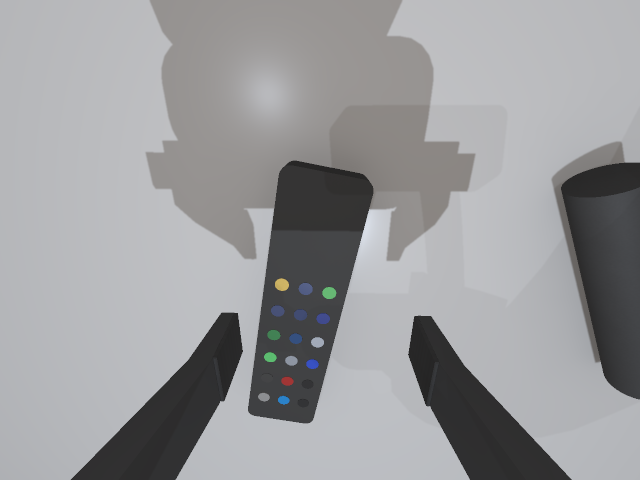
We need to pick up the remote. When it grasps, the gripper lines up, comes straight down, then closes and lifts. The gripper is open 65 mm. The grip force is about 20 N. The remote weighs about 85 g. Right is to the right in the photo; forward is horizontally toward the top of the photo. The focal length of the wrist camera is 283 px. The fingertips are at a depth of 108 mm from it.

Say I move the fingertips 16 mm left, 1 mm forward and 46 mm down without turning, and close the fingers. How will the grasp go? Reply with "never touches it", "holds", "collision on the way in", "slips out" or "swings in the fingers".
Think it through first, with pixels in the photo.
Open fingertips: [235, 272] and [357, 274]
Their height above the table: 6 mm
Way in: clear.
The fingers overlap it by 11 mm from their tips.
Width at the pads: 43 mm
Once gripped, the pads press on it about 5° from head-on.
Weight: about 85 g
Center of mass: [300, 311], 23 mm horizontally from the middle of where it's gripped
The pads can hold that.
Answer: holds

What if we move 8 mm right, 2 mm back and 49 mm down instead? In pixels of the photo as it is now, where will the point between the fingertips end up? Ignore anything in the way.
[340, 275]

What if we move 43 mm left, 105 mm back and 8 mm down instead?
[246, 473]
